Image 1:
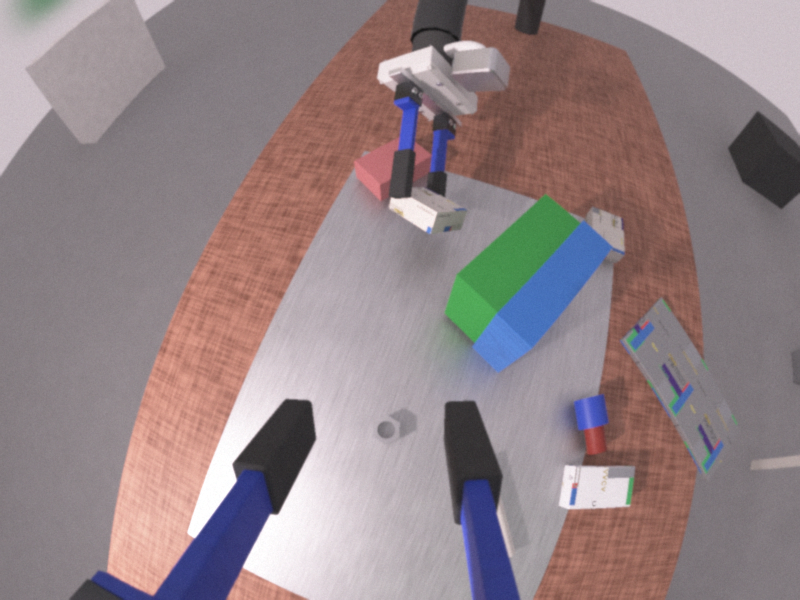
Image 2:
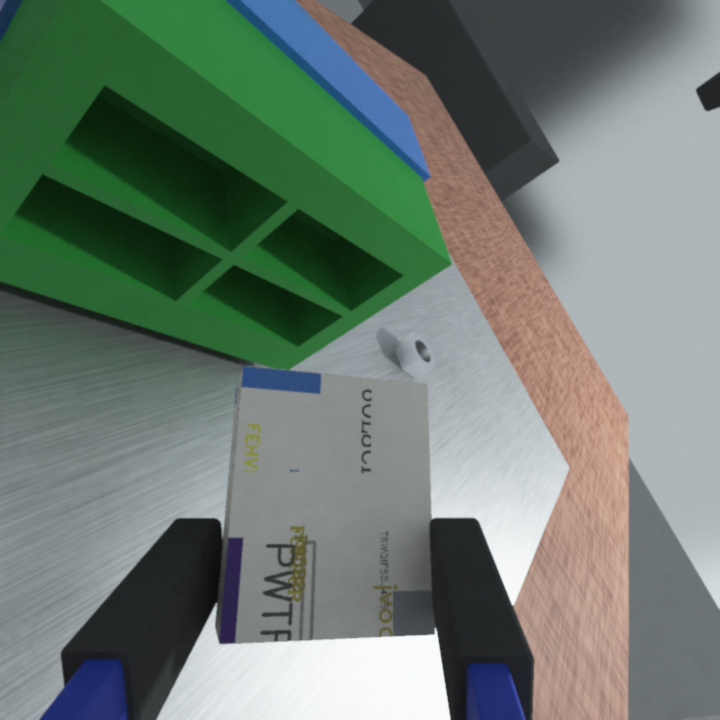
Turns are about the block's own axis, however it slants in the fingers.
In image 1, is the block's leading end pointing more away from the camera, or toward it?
toward
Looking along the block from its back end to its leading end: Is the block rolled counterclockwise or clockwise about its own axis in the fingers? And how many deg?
clockwise, 19.6°
